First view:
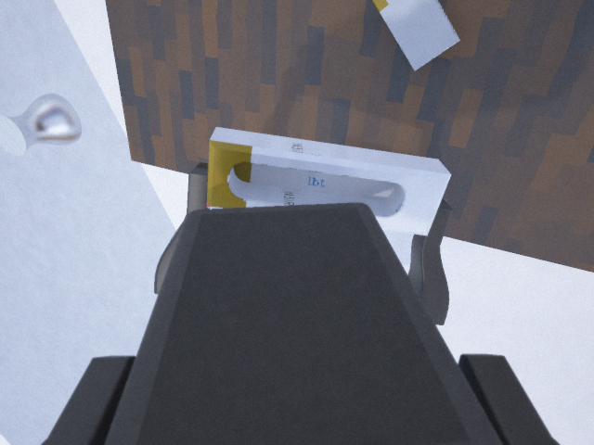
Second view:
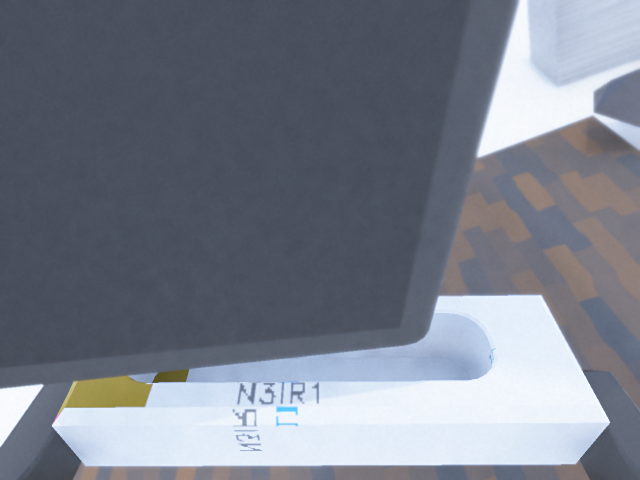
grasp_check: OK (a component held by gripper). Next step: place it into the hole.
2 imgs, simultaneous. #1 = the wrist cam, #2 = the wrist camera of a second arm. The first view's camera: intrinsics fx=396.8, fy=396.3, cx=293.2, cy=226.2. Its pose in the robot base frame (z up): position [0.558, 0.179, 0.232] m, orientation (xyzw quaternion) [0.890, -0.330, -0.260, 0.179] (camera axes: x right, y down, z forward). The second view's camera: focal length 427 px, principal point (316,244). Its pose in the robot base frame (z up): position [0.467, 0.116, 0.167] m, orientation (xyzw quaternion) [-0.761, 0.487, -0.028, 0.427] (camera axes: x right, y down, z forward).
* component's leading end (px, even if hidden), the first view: (279,222)
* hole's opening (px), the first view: (318,191)
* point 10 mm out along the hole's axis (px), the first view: (320,204)
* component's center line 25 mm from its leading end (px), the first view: (283,263)
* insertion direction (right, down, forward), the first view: [-0.01, -0.52, 0.85]
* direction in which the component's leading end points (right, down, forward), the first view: [-0.08, -0.48, 0.87]
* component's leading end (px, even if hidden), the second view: (215,333)
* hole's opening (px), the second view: (307,343)
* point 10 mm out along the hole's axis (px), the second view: (305,305)
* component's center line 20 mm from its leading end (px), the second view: (197,215)
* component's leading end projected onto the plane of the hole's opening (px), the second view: (228,381)
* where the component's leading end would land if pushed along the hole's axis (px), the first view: (280,204)

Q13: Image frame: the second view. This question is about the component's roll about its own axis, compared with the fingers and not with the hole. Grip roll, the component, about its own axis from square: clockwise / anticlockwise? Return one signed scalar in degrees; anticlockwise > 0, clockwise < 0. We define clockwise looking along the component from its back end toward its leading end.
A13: 0

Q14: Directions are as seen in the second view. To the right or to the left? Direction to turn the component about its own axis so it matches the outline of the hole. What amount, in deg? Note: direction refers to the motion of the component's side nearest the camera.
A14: left, 9°

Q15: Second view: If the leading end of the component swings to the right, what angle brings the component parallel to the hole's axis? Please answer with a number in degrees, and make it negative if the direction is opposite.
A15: 4

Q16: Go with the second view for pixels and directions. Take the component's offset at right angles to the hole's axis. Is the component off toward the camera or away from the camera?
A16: toward the camera

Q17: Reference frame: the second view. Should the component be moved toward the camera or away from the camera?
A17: away from the camera

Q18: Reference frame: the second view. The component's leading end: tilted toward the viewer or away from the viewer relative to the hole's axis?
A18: toward

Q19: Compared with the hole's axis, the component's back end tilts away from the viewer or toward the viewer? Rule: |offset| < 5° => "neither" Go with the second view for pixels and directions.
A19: neither
